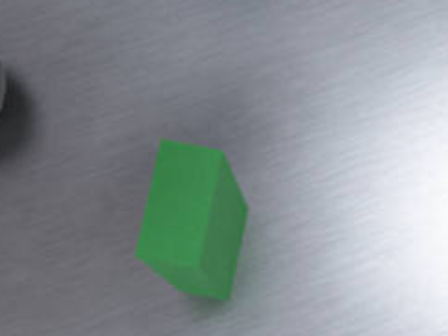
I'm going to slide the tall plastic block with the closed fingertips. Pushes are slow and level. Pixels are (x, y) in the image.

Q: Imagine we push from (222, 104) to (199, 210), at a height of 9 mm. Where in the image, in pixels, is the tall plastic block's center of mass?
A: (199, 229)

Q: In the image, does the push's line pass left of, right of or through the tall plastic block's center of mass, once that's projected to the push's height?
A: Left of it

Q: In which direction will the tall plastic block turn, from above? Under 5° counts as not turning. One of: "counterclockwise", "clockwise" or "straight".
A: counterclockwise
